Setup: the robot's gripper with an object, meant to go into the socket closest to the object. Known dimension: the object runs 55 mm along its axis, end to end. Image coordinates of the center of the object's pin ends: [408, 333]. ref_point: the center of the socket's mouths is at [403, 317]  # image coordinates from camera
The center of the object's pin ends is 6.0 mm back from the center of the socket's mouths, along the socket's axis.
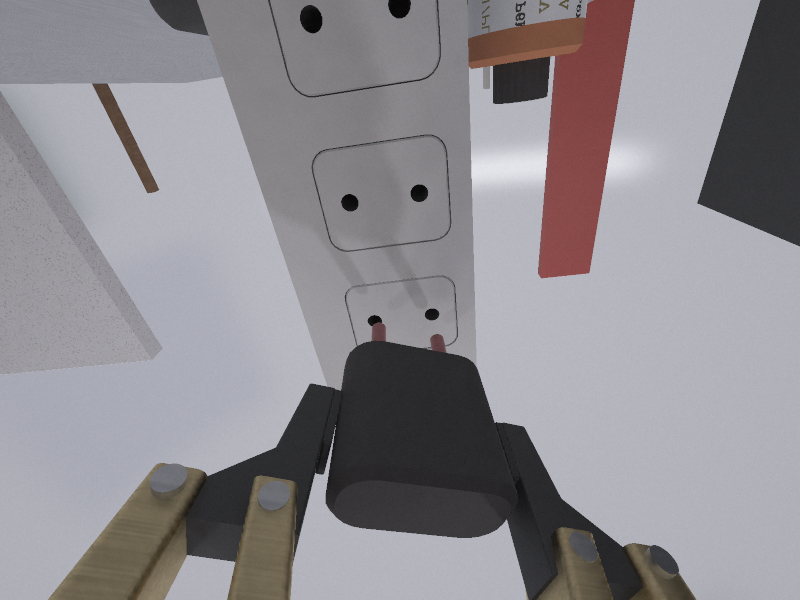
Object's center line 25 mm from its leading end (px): [413, 391]
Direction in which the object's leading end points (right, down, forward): [-0.03, -0.52, 0.85]
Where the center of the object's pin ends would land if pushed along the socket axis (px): [407, 322]
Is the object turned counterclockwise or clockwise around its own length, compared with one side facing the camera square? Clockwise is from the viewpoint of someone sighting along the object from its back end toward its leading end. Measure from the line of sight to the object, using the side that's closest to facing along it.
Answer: Clockwise
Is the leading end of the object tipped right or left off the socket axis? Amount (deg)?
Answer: 1° left
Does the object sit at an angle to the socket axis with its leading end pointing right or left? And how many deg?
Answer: 1° left
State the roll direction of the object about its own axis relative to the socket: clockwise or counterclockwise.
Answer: Clockwise
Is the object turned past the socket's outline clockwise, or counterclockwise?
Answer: clockwise
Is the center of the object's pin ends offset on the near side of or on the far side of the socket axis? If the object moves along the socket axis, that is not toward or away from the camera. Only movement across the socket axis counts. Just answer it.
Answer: Far side
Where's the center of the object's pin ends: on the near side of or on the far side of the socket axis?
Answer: Far side
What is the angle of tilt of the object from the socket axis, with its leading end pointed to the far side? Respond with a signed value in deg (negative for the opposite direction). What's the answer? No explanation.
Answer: 0
